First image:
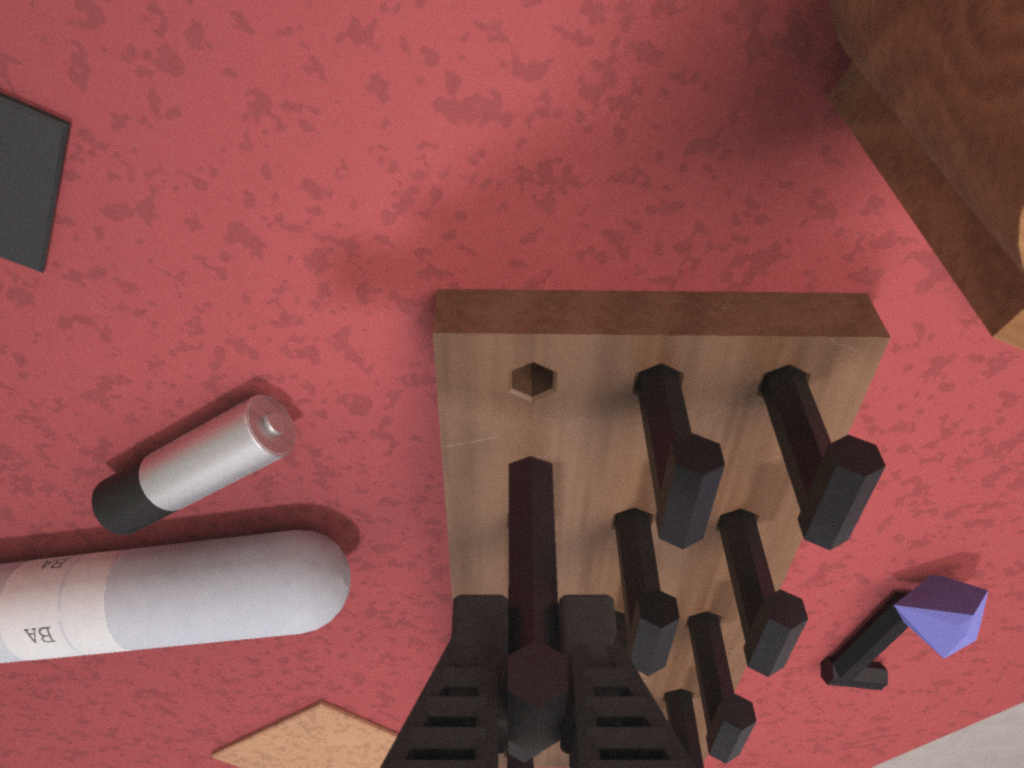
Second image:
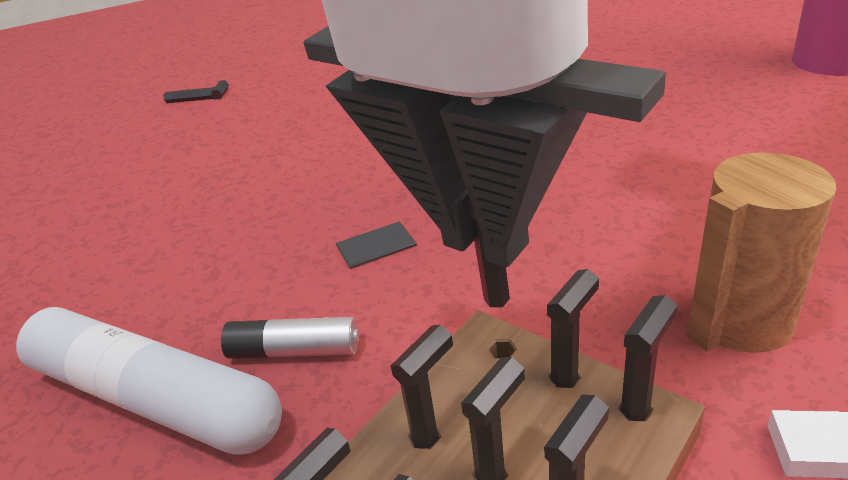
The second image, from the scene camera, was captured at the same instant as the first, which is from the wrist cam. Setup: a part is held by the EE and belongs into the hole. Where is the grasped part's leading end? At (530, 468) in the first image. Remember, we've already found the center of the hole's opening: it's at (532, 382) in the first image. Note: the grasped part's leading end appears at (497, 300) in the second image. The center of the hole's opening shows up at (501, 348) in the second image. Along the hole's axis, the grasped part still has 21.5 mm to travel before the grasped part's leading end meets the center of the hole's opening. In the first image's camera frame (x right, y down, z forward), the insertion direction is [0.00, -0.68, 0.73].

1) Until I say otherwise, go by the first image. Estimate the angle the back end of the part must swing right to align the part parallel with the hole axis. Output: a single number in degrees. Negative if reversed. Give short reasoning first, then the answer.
Leading end at (530, 468)
30 mm back along its center line: (533, 638)
If it were straight, that would be at (533, 629)
The difference has a component of 0.4 px left
At about 6.98 px/mm, that's 0.4 / 6.98 = 0.1 mm
Its back end leans asin(0.1 / 30) = 0° that way
Answer: 0
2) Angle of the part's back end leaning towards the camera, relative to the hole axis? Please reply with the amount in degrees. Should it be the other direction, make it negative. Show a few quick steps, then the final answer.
Leading end at (530, 468)
30 mm back along its center line: (533, 638)
If it were straight, that would be at (533, 629)
The difference has a component of 10.0 px farther from the camera
At about 3.58 px/mm, that's 10.0 / 3.58 = 2.8 mm
Its back end leans asin(2.8 / 30) = 5° that way, so its leading end points closer to the camera
Answer: -5
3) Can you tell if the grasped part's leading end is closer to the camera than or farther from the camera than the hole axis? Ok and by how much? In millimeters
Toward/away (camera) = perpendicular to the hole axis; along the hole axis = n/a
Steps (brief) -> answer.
The first image: leading end at (530, 468), hole at (532, 382)
The second image: leading end at (497, 300), hole at (501, 348)
Let g be the gap along the axis, d the offset away from the first image's camera, and s the offset to the right in the first image
s ≈ -0.7 mm
In the first image it looks 14.6 mm out along the axis: 0.68 g + 0.73 d = 14.6
In the second image it looks 15.5 mm out along the axis: 0.7 g - 0.6 d - 0.39 s = 15.5
Solving: g = 21.6 mm, d = -0.1 mm
Answer: 0.1 mm closer
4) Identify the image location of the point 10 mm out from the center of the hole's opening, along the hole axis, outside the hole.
(533, 420)
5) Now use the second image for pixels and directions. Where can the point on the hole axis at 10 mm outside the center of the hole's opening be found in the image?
(500, 327)
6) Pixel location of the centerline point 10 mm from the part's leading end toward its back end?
(493, 278)
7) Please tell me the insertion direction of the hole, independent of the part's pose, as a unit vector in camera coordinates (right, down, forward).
[0.12, 0.81, 0.58]
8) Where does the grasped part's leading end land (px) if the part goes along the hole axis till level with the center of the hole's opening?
(500, 347)
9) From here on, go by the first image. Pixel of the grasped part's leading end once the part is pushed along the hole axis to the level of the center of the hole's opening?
(528, 381)
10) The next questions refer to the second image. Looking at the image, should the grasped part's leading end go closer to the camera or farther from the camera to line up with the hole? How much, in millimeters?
0.6 mm closer
